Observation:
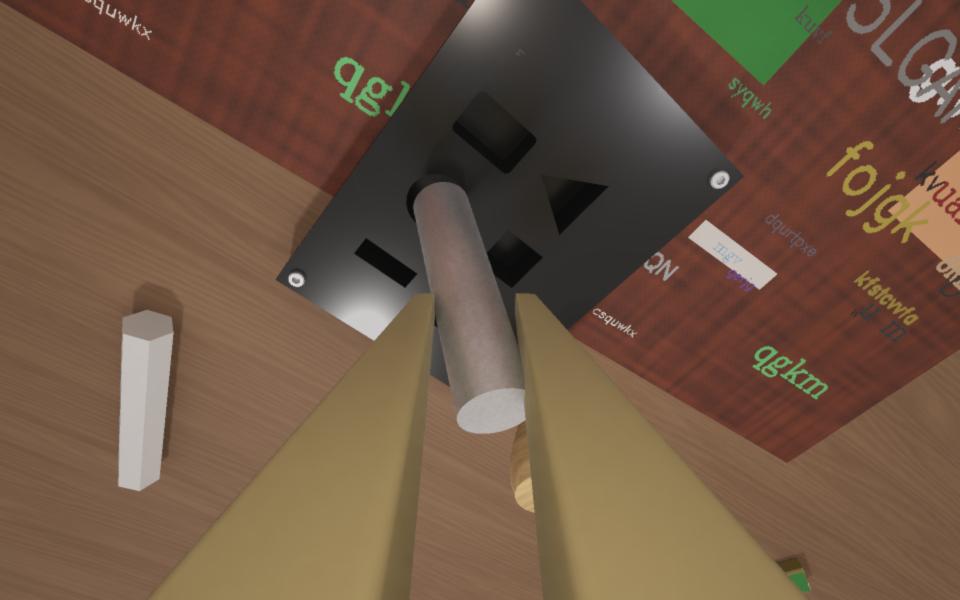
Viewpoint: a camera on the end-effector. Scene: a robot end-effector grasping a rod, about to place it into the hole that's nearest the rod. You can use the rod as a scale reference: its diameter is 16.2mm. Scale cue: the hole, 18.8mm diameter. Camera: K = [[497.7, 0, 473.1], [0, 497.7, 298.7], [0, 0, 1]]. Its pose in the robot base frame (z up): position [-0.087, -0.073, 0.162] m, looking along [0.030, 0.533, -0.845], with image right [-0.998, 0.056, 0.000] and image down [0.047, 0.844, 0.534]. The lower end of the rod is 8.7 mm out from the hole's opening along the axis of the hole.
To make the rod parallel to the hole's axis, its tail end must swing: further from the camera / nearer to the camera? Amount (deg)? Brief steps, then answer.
Tip at (441, 205)
50 mm back along its center line: (476, 335)
If it were straight, that would be at (428, 296)
The difference has a component of 37.9 px further from the camera
At about 3.82 px/mm, that's 37.9 / 3.82 = 9.9 mm
Its tail end leans asin(9.9 / 50) = 11° that way, so its tip points nearer to the camera
Final answer: Nearer, 11°
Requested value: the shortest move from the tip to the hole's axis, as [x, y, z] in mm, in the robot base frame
[2.2, 2.6, 0.0]
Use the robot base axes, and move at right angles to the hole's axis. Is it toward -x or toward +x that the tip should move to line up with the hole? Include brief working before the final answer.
Move to the right ≈ -1.5 mm, along [-0.97, 0.24, 0.00]
Move further from the camera ≈ 3.0 mm, along [0.24, 0.97, 0.00]
x: -1.5 × -0.97 + 3.0 × 0.24 = 2.2 mm
Final answer: +x
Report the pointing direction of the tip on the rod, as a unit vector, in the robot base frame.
[0.19, -0.25, -0.95]
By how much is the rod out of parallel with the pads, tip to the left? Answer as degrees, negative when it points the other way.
12
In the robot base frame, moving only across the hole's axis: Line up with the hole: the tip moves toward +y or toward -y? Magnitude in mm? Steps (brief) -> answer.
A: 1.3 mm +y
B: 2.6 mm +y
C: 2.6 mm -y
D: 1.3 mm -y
Move to the right ≈ -1.5 mm, along [-0.97, 0.24, 0.00]
Move further from the camera ≈ 3.0 mm, along [0.24, 0.97, 0.00]
y: -1.5 × 0.24 + 3.0 × 0.97 = 2.6 mm
Final answer: B
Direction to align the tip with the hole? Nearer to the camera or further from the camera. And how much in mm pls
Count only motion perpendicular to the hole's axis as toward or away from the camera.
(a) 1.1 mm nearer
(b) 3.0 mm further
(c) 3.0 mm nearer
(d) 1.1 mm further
b
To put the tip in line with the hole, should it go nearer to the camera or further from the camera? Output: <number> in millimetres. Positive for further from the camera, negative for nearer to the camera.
3.0
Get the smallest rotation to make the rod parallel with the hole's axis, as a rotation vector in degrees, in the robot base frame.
[15, 11, 0]
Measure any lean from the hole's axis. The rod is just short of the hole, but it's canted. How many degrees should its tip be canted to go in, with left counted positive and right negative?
-14°
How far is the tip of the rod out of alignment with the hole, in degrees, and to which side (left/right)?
14 degrees, left
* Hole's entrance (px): (436, 203)
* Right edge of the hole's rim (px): (466, 208)
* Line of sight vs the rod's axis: 36°
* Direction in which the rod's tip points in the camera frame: [-0.20, -0.71, 0.67]
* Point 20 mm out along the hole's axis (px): (431, 230)
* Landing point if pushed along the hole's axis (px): (442, 195)
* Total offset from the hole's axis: 3.4 mm
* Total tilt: 18°
